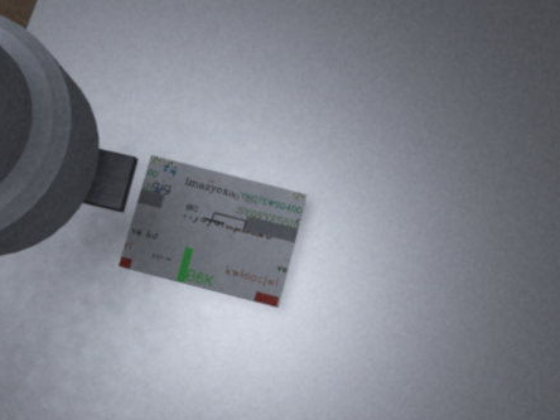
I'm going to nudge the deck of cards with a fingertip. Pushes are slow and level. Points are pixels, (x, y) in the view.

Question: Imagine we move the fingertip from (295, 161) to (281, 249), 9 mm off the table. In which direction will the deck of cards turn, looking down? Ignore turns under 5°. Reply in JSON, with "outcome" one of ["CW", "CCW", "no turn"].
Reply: {"outcome": "CW"}
